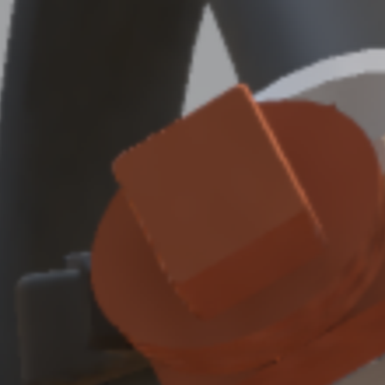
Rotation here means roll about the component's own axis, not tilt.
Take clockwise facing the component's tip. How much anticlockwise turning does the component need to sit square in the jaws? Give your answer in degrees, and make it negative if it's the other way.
-25.9
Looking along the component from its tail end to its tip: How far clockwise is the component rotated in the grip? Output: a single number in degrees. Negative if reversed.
25.9
